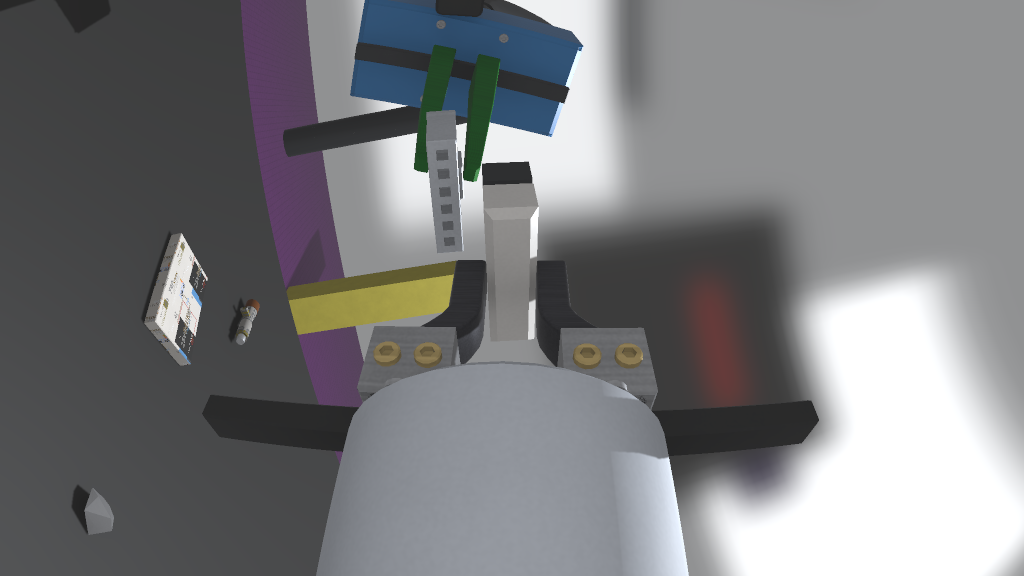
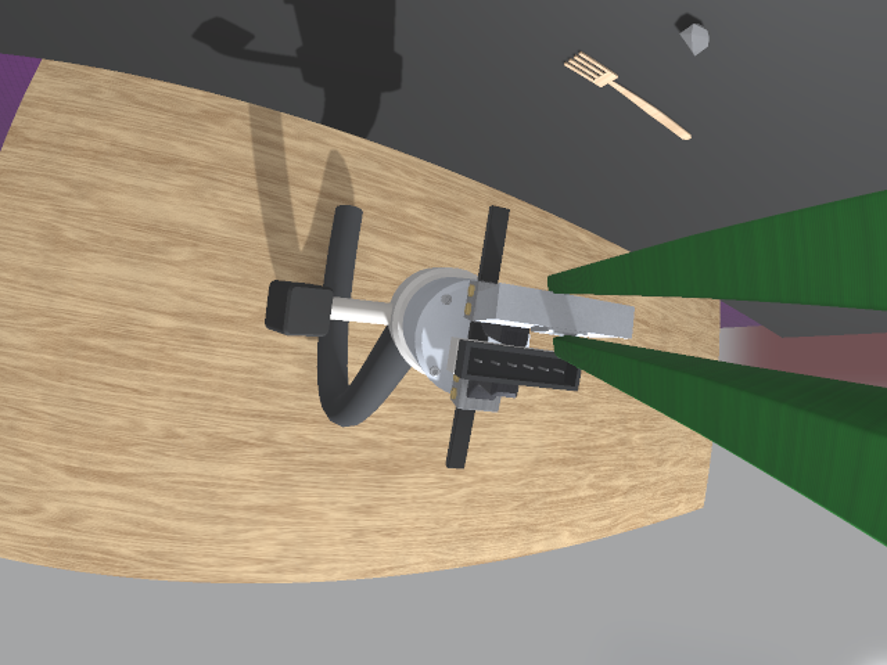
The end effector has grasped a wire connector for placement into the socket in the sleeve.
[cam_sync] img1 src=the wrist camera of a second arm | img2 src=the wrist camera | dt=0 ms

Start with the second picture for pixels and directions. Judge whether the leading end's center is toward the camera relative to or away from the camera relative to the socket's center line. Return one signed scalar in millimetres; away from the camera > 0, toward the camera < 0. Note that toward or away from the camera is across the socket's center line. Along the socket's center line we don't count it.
-4.7
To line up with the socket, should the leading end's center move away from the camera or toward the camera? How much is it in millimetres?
away, 4.7 mm
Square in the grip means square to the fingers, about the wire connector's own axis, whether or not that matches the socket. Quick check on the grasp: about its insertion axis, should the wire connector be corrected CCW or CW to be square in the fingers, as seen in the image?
CCW
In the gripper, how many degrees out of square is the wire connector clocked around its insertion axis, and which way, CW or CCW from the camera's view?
15° CW
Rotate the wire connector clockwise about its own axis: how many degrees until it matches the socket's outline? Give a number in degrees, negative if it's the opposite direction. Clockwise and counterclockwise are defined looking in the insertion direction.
+1
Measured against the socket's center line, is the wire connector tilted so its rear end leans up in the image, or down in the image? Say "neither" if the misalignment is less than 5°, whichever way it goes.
neither
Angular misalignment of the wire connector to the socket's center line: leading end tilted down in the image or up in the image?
down
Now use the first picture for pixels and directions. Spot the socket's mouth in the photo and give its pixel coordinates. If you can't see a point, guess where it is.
[506, 230]
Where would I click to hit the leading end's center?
[445, 200]
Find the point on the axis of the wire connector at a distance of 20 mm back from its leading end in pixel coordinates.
[444, 169]
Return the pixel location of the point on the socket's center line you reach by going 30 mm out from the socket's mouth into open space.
[501, 179]
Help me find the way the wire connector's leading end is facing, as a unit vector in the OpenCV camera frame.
[0.13, 0.66, -0.74]
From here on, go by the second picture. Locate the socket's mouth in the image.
[525, 367]
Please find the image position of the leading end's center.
[537, 315]
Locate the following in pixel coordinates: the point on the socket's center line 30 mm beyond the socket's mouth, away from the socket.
[566, 382]
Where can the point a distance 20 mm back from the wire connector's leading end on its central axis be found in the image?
[567, 312]
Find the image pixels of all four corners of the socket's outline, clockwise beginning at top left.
[470, 347], [579, 361], [574, 386], [466, 374]
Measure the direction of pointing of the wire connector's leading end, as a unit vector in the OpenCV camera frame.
[-0.21, 0.00, 0.98]
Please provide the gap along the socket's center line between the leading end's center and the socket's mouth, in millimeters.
11.7 mm
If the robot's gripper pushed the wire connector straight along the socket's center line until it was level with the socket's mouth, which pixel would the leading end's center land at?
[523, 314]
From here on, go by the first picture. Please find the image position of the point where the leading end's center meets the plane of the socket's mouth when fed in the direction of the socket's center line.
[444, 222]
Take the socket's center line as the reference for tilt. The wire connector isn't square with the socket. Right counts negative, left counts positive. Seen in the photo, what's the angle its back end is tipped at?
3°
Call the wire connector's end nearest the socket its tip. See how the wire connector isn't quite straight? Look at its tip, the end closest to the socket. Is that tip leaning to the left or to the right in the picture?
Right
